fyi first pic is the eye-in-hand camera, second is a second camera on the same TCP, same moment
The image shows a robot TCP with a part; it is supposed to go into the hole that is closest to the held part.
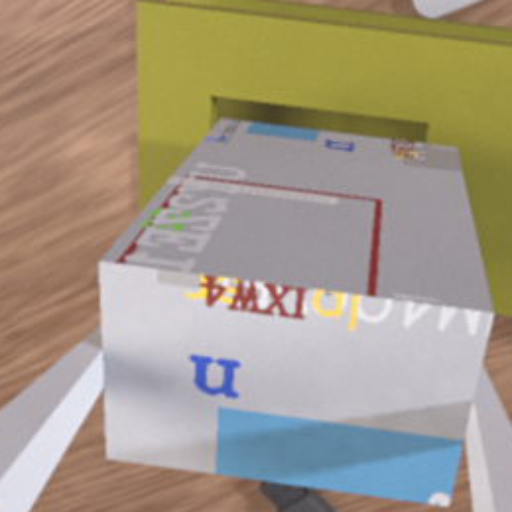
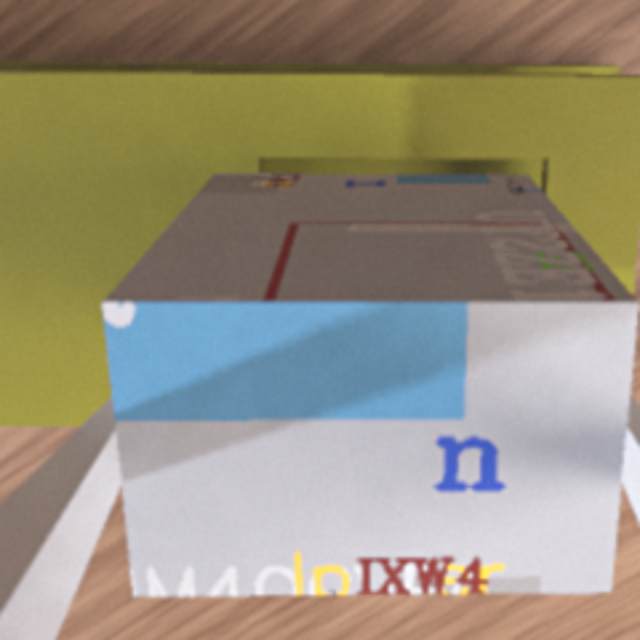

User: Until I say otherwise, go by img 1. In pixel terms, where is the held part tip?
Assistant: x=330, y=204
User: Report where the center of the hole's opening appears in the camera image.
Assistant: x=312, y=176
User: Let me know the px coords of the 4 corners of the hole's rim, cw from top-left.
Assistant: x=211, y=95, x=429, y=122, x=407, y=252, x=206, y=225
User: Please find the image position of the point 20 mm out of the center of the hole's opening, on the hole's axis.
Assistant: x=304, y=202
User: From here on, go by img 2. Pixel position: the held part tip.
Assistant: x=372, y=271
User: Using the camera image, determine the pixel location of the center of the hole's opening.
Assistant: x=403, y=249
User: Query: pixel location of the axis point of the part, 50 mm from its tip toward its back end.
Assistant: x=372, y=361
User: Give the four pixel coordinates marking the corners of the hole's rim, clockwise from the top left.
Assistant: x=258, y=157, x=548, y=158, x=538, y=335, x=265, y=335
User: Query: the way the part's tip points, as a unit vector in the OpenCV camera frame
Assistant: [-0.02, -0.39, 0.92]
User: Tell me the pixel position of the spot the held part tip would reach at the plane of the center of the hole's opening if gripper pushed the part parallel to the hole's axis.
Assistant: x=372, y=248
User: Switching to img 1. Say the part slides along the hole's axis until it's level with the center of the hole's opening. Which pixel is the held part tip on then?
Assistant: x=336, y=180
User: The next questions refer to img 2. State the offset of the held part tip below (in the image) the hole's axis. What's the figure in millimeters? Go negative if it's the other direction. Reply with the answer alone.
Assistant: -0.2
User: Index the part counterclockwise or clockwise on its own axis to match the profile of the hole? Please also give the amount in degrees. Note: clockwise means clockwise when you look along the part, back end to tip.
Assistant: 0°
